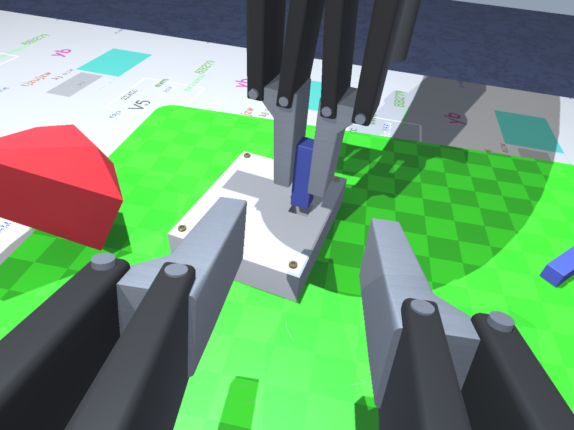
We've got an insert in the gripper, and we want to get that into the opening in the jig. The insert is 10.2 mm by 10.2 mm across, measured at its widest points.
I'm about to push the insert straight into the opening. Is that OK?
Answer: Yes. It's lined up and straight, so guide it straight in.

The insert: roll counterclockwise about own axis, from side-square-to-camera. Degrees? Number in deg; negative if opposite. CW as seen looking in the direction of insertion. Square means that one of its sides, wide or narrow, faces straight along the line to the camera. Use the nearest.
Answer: -15

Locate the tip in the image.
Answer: (301, 202)

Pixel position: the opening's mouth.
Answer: (300, 208)

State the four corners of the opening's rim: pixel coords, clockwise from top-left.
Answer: (294, 200), (313, 205), (307, 217), (287, 211)

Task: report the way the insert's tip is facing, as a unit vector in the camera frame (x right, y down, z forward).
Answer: [-0.07, 0.76, 0.65]

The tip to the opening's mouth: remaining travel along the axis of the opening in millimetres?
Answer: 4.6 mm

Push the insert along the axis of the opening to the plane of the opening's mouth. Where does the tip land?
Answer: (301, 208)
